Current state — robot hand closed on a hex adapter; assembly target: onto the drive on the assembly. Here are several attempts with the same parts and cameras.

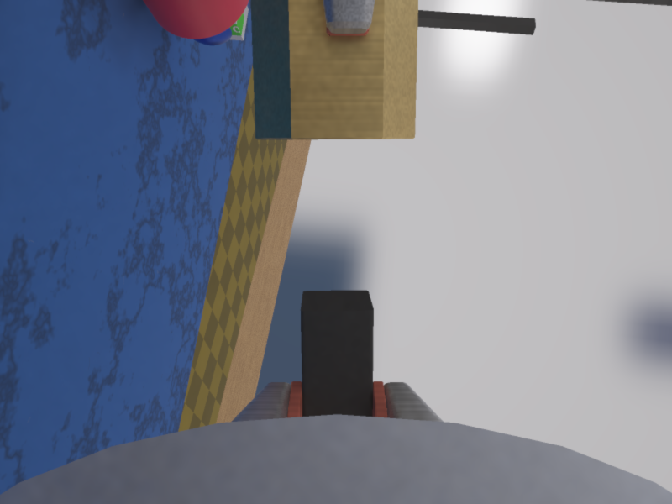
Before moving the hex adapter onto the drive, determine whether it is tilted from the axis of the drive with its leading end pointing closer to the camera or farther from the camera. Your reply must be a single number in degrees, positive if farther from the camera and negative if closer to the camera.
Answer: 0.0
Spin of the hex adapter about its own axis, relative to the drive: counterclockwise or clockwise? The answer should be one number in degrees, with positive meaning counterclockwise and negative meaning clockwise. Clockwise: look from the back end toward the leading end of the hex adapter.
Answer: 0.0
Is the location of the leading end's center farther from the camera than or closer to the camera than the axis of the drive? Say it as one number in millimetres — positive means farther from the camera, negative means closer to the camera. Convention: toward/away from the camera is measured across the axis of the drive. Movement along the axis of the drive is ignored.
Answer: 0
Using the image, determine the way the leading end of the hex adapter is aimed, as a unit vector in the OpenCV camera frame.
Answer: [0.00, 0.98, 0.20]

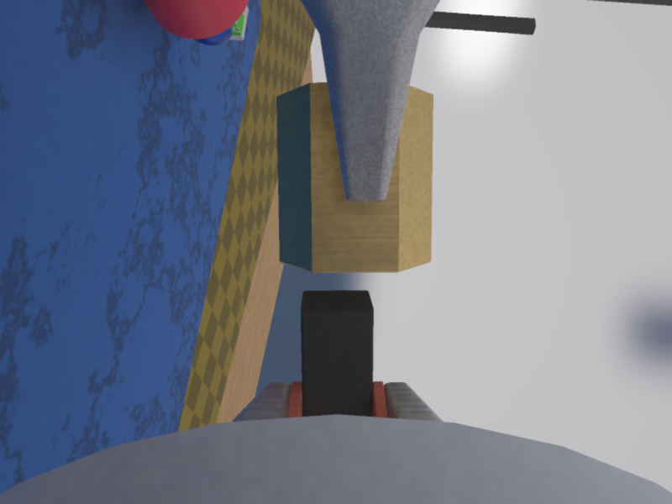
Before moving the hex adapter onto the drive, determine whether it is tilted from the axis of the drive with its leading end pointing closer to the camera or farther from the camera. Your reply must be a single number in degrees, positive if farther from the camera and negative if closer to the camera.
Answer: -5.3
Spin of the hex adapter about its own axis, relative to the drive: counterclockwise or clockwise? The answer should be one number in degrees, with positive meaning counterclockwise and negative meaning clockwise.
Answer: -3.0
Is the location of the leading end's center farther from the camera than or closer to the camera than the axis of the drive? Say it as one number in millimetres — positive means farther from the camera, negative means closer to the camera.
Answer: 0
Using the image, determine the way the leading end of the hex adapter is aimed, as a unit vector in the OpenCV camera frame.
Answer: [0.01, 0.99, 0.11]

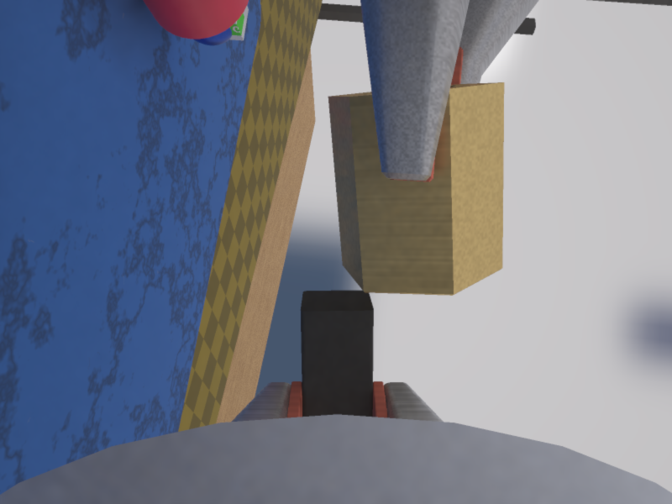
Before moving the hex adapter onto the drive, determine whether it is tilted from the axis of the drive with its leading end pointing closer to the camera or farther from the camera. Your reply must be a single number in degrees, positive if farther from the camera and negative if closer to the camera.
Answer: 5.9
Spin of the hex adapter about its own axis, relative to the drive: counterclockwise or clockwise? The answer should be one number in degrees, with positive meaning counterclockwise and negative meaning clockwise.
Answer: -18.3
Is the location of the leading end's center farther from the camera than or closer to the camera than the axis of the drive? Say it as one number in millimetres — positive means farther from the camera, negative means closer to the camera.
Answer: -4
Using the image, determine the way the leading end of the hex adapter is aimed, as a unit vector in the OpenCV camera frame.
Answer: [0.08, 0.95, 0.30]

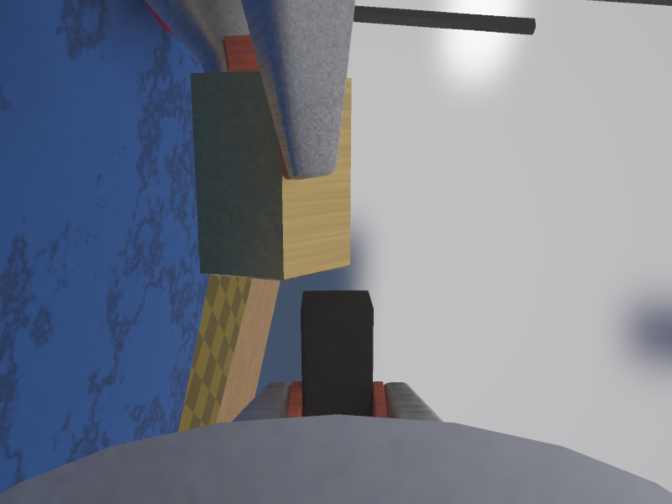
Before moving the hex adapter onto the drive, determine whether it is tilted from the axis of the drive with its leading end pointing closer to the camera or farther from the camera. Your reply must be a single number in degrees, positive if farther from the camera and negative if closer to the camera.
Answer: -0.2
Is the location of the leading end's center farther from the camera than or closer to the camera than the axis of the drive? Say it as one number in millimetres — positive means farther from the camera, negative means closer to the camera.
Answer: -4
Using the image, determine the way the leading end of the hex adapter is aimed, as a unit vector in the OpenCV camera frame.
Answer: [0.00, 0.98, 0.20]

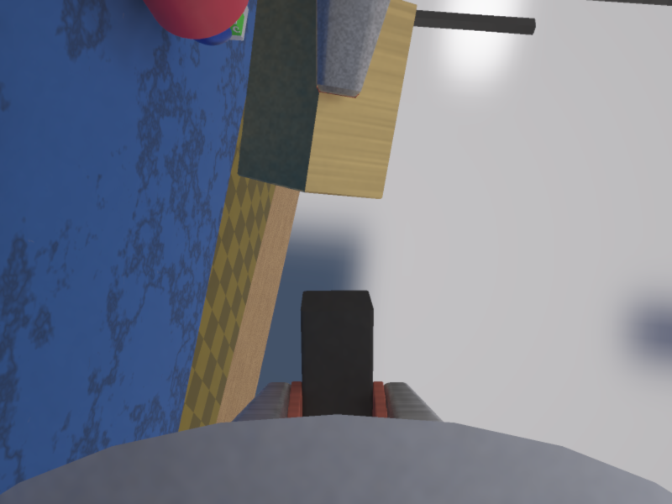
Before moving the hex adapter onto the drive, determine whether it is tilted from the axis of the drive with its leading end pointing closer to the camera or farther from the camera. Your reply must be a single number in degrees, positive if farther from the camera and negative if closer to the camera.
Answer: 2.2
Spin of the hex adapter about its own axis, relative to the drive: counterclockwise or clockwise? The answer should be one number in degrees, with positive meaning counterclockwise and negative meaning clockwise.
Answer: 25.7
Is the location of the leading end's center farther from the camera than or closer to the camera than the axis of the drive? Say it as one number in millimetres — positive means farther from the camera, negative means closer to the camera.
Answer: 0
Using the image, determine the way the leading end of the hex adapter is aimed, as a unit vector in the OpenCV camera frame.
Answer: [-0.16, 0.96, 0.23]

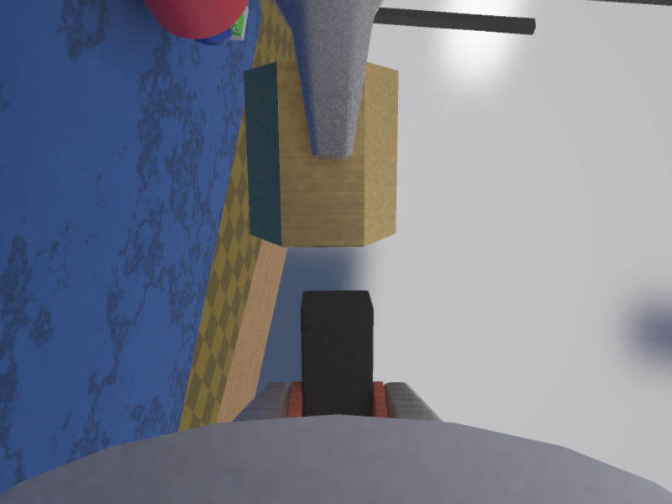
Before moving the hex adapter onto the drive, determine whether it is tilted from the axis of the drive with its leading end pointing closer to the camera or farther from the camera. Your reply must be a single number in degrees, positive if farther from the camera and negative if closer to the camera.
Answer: 0.0
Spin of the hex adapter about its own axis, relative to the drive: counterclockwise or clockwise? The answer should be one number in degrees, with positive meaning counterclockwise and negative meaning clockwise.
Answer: 0.0
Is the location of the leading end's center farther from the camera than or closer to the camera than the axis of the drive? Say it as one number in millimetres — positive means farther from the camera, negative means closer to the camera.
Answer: 5
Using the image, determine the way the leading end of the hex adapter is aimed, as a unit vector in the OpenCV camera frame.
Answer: [0.00, 0.98, 0.20]

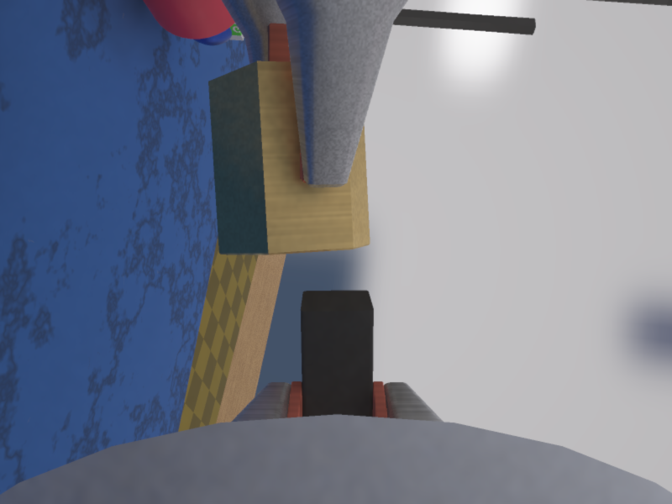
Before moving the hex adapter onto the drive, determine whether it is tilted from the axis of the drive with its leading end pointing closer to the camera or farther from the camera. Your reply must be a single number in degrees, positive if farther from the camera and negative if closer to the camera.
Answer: -9.1
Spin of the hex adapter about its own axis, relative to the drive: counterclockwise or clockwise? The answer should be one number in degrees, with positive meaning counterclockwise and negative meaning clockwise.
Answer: 14.1
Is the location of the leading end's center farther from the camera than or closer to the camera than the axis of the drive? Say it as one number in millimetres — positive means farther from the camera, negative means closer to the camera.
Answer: 0
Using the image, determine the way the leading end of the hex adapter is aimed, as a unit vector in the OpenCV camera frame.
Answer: [0.05, 1.00, 0.05]

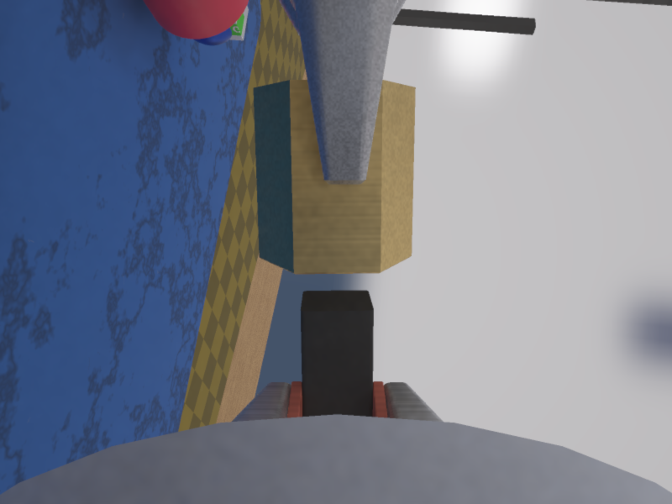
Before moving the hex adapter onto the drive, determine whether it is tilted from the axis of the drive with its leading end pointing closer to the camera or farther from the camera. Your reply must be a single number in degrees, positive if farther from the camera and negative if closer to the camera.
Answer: -0.2
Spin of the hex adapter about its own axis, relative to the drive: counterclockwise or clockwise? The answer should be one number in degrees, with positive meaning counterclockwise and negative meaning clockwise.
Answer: 0.0
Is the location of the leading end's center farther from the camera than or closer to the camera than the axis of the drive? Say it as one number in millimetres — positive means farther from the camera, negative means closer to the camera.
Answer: 0
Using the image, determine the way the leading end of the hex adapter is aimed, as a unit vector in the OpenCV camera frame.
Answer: [0.01, 0.98, 0.20]
